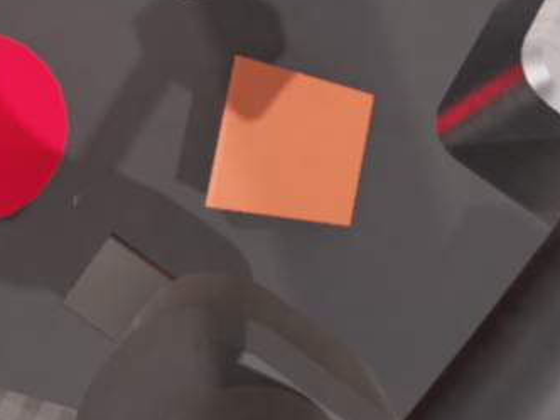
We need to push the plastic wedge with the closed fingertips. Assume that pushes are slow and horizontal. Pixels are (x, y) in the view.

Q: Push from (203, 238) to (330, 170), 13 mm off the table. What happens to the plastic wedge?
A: It slides, and turns counterclockwise by about 35° (seen from above).
